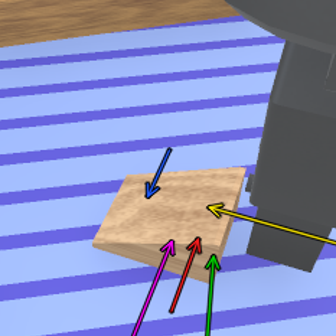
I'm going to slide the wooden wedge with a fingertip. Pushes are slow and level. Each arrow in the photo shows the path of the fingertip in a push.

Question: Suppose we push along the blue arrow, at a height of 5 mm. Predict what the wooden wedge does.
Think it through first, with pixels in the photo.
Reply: The push goes from [169, 149] to [148, 196].
In the photo, it goes mostly down.
The center of mass is at [182, 219]. Projected to the push's height, it's at [182, 225].
The push's line passes left of the center of mass.
Pushing down, left of the center of mass, turns it counterclockwise.
Answer: It slides, and turns counterclockwise by about 15° (seen from above).
